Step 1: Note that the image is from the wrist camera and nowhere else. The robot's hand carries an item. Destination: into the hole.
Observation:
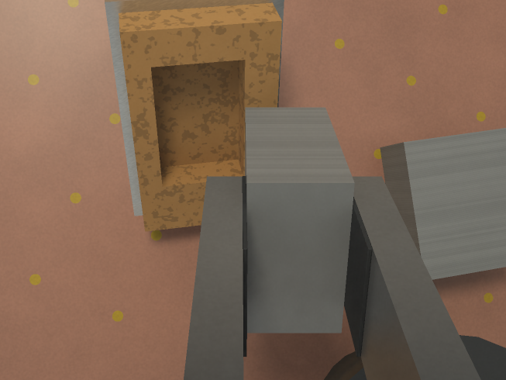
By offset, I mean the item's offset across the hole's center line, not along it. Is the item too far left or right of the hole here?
right
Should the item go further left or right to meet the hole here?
left
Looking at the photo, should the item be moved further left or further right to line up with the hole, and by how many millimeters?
Further left, 16 mm
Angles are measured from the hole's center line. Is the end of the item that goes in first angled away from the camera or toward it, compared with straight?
away
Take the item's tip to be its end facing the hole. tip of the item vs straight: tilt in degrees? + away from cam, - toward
+16°
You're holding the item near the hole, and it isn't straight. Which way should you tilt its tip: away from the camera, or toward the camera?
toward
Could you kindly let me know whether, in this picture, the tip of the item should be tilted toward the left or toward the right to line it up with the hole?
The tip should be tilted toward the left.
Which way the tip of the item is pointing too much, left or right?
It points too much to the right.
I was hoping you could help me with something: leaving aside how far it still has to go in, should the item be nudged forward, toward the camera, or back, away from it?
forward
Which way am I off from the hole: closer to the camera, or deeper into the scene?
Deeper into the scene.
